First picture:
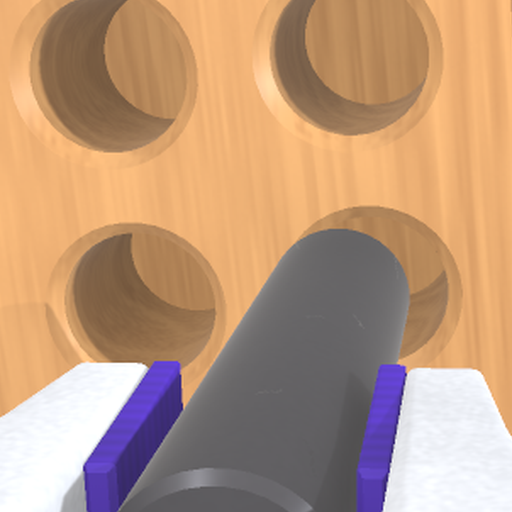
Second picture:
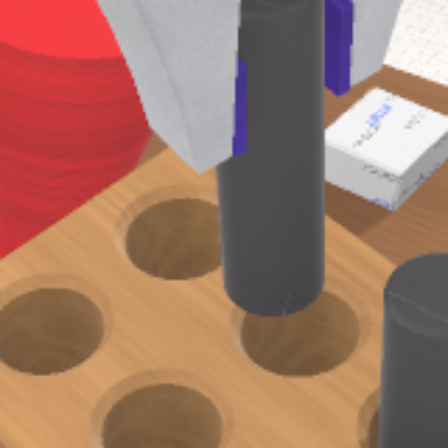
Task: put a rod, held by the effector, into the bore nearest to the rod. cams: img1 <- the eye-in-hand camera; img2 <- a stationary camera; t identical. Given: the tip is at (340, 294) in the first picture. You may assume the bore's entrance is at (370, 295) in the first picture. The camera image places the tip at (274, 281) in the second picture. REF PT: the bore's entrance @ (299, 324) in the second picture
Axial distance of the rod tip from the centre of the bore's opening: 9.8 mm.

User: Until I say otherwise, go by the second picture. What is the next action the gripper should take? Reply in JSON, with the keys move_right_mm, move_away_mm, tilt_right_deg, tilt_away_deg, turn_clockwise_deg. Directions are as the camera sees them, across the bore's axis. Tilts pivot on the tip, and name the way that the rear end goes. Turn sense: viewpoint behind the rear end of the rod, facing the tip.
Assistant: {"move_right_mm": 4.1, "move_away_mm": -1.1, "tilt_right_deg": 0, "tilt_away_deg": 0, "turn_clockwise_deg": 0}

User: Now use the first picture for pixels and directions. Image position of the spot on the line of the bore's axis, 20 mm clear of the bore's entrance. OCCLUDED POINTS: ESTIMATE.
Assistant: (352, 350)

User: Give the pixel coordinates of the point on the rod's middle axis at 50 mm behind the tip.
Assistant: (260, 492)

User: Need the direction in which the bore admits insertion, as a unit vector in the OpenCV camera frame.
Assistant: [0.03, -0.19, 0.98]

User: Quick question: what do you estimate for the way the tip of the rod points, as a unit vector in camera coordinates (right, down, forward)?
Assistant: [0.03, -0.19, 0.98]

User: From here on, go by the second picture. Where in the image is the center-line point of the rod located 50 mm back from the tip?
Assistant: (265, 51)

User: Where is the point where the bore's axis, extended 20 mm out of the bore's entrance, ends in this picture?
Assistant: (297, 243)

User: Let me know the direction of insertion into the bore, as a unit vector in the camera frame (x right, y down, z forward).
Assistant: [0.15, 0.58, 0.80]

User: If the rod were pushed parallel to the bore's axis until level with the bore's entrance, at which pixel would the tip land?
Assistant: (275, 320)

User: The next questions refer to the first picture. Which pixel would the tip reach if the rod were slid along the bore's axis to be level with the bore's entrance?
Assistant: (350, 270)

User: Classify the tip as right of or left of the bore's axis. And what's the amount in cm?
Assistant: Left, 0.4 cm

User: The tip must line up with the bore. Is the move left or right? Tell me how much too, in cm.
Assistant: Right, 0.4 cm

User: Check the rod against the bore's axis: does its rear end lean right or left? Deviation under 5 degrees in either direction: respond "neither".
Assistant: neither
